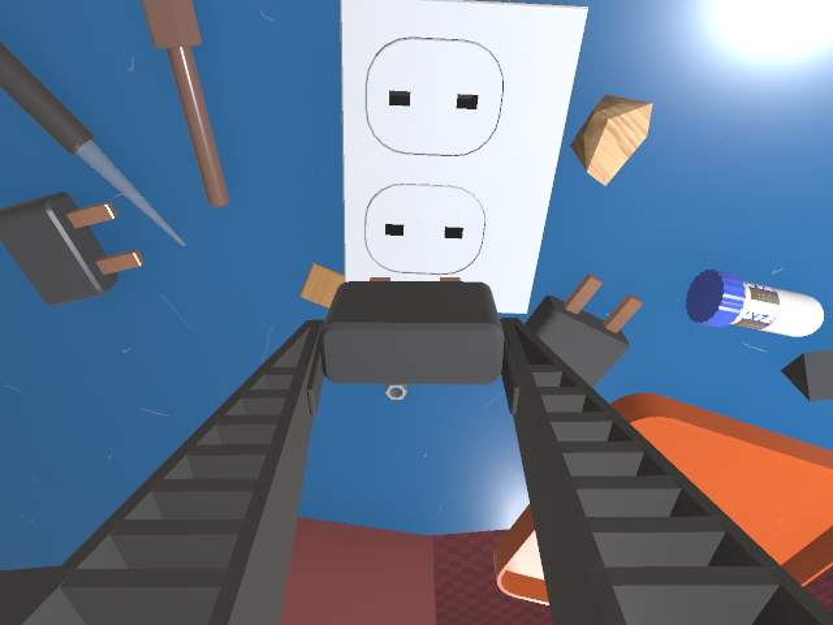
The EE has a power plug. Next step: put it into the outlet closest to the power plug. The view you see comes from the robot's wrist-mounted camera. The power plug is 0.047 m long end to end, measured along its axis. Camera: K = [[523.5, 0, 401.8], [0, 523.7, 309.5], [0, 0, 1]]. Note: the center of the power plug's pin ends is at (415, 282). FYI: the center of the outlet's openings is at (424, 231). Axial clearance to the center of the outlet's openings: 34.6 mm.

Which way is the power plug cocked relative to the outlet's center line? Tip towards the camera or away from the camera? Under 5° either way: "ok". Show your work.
If it were straight, the power plug would be seen about 29° from end-on
It's seen about 22° from end-on
Its back end leans 29 - 22 = 7° towards the camera, so its tip points away from the camera
Answer: away
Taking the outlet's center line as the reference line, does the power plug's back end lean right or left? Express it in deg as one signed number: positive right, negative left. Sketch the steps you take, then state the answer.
Tip at (415, 282)
30 mm back along its center line: (412, 325)
If it were straight, that would be at (415, 336)
The difference has a component of 2.5 px left
At about 3.74 px/mm, that's 2.5 / 3.74 = 0.7 mm
Its back end leans asin(0.7 / 30) = 1° that way, so its tip points right
Answer: -1
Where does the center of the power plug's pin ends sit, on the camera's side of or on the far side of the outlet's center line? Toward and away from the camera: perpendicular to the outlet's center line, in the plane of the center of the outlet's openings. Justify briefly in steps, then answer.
Tip at (415, 282), outlet at (424, 231)
Gap along the axis ≈ 34.6 mm
Pushed straight in, it lands at (414, 237)
Its miss has a component of 6.1 px away from the camera
Scale that way ≈ 2.48 px/mm
Offset = 6.1 / 2.48 = 2.5 mm
Answer: far side
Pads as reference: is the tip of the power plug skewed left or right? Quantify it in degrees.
2° right
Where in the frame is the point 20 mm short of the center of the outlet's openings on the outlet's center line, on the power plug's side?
(425, 255)
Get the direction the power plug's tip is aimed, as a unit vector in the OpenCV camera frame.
[0.04, -0.42, 0.90]
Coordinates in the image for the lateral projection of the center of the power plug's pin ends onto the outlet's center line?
(426, 275)
